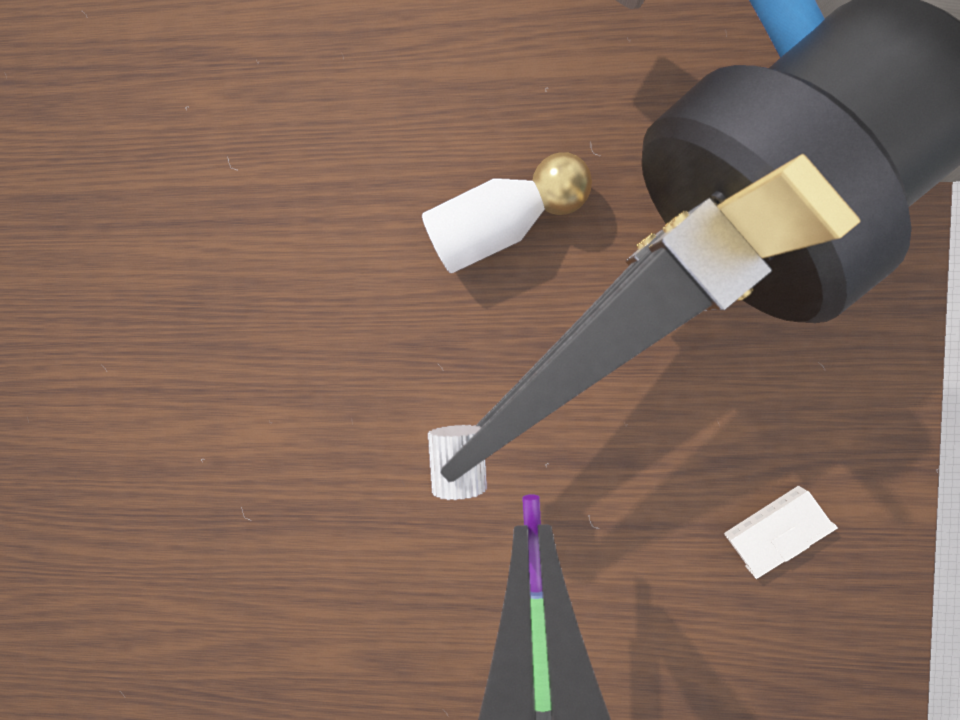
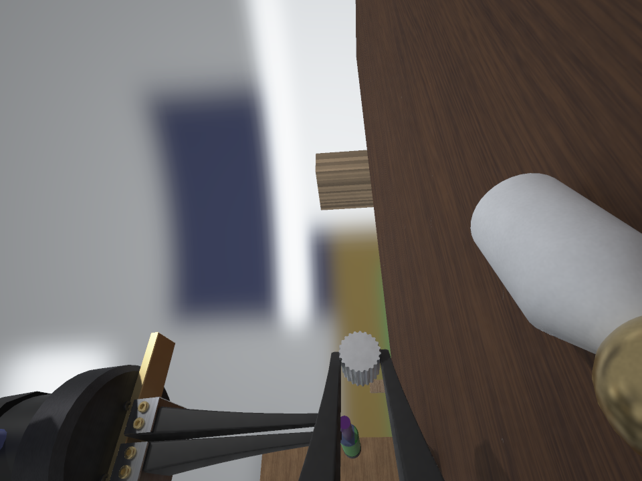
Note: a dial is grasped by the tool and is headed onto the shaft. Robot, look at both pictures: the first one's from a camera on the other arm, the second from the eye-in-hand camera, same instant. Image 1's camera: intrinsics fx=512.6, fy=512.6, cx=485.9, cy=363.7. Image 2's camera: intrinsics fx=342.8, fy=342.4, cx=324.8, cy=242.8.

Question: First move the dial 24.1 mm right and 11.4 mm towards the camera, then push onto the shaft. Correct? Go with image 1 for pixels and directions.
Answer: Yes. It's already straight, so go ahead.
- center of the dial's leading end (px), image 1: (459,490)
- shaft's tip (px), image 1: (530,497)
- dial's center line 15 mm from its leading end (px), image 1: (456,448)
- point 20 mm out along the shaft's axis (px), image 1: (527,437)
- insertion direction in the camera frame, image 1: [0.06, 0.99, 0.08]
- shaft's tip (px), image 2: (344,422)
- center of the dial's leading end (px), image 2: (360,366)
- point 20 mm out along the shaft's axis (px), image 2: (341,412)
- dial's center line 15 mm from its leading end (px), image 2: (359,355)
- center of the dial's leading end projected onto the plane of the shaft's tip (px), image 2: (360,366)
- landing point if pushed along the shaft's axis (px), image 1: (459,490)
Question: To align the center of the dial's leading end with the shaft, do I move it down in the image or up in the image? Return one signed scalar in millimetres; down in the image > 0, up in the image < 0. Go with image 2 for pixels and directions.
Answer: 25.0
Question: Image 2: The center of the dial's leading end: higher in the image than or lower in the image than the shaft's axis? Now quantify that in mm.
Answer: 25.0 mm higher
